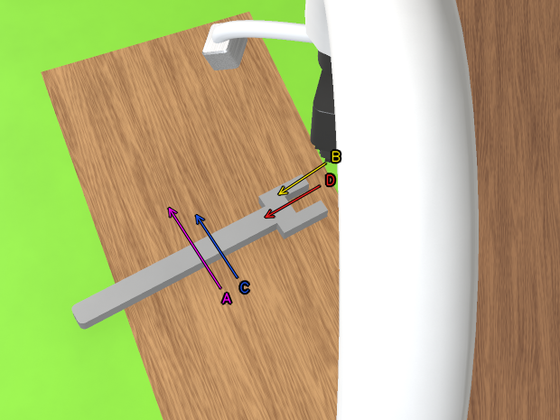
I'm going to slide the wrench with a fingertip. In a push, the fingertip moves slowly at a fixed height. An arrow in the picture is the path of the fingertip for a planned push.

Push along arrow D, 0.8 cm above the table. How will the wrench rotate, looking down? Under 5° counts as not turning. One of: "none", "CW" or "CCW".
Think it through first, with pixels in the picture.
The push goes from [319, 186] to [265, 217].
In the picture, it goes mostly left.
The center of mass is at [210, 249].
The push's line passes through the center of mass.
Pushing left, through the center of mass, slides it with almost no turn.
Answer: none
